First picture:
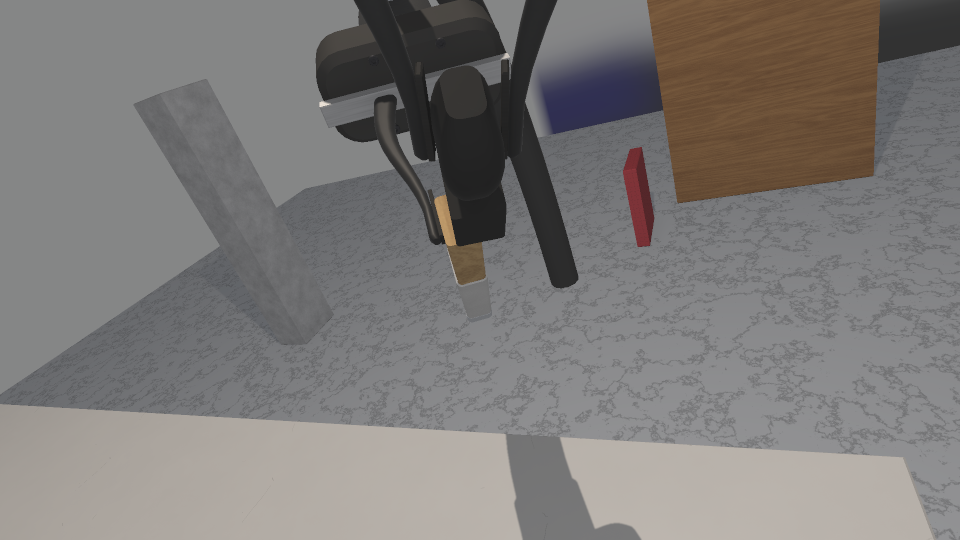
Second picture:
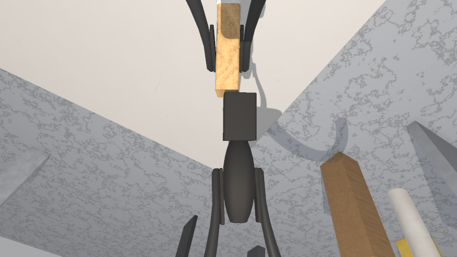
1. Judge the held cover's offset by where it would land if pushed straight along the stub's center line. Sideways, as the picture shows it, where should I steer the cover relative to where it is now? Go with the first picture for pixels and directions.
Further left
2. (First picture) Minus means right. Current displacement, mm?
-6 mm
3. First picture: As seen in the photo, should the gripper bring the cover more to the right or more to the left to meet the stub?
It should bring it more to the left.
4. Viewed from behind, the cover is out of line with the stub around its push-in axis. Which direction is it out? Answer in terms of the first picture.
Clockwise
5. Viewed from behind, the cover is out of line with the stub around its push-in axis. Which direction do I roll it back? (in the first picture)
Counterclockwise
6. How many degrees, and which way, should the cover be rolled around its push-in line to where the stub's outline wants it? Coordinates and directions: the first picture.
3.8° counterclockwise.
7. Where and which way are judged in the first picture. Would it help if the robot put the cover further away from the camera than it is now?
No
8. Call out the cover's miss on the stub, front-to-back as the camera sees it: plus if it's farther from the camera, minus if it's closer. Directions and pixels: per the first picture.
+1 mm
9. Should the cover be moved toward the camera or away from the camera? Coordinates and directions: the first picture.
toward the camera
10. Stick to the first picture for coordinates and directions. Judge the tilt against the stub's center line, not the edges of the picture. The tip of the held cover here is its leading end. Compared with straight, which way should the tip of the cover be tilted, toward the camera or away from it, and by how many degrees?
Toward the camera, 1.8°
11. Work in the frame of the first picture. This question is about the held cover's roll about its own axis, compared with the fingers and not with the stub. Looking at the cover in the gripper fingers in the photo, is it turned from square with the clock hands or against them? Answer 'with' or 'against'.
against
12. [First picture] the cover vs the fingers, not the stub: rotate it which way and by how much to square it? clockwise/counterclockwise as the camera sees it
clockwise, 10.9°
